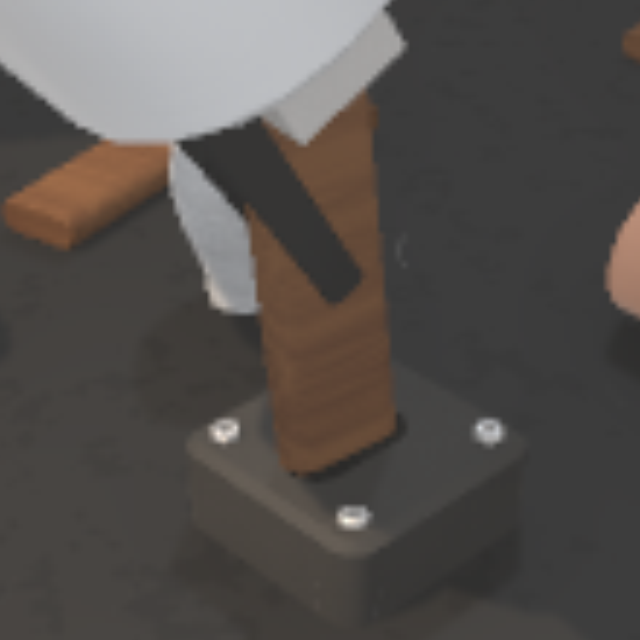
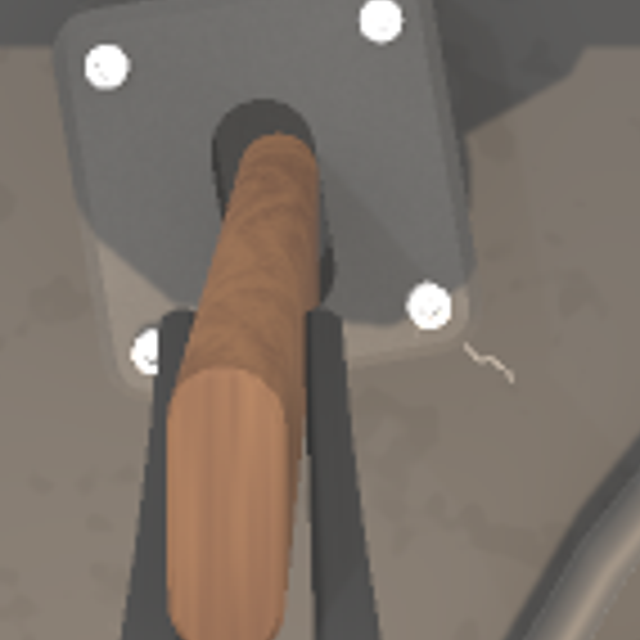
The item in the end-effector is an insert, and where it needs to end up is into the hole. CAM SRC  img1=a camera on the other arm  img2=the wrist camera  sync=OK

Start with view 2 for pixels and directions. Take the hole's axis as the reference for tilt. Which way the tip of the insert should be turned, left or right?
It should be turned to the left.

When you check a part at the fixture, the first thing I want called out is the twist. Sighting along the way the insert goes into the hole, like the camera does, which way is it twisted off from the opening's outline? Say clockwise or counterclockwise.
clockwise

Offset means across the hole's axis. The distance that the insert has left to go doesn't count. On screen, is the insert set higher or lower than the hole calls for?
lower

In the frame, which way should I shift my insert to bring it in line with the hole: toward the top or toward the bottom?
top

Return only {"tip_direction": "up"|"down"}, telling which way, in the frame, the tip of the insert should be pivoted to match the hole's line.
{"tip_direction": "down"}

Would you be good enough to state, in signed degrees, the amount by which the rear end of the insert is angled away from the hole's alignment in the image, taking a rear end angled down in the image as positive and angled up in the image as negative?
+3°
